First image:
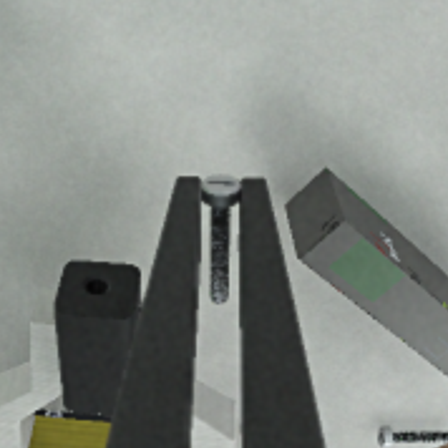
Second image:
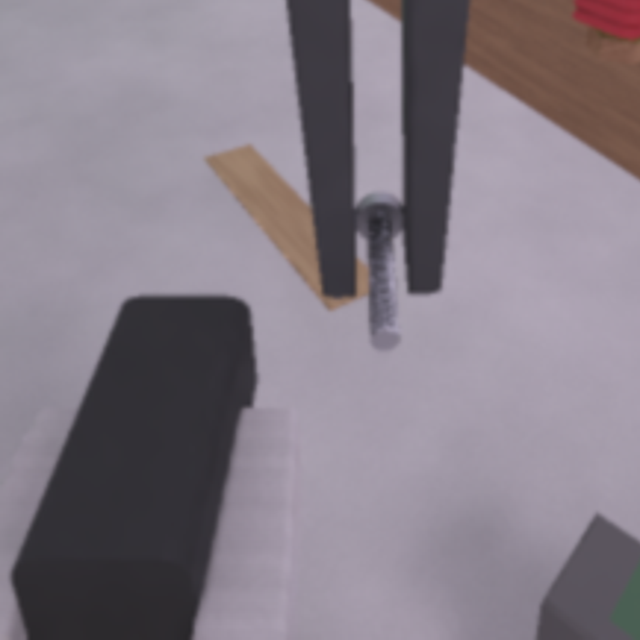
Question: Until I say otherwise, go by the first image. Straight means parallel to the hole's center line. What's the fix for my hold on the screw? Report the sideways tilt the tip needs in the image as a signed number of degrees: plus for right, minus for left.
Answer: -3.4°
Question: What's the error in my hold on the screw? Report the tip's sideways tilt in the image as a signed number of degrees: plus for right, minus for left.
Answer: 3.4°
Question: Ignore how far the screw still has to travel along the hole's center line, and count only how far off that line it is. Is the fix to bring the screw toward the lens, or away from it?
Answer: Away from the lens, 3.4 mm.
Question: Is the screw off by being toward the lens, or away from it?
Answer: Toward the lens, 3.4 mm.
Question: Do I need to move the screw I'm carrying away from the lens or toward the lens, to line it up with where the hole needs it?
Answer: I need to move it away from the lens.
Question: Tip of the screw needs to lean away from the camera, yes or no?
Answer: Yes
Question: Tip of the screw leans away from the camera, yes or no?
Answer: No
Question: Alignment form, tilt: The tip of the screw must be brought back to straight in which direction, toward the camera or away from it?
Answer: The tip must be brought back 4.4° away from the camera.
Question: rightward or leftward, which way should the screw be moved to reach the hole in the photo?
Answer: leftward
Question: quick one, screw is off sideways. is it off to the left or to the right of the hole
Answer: to the right
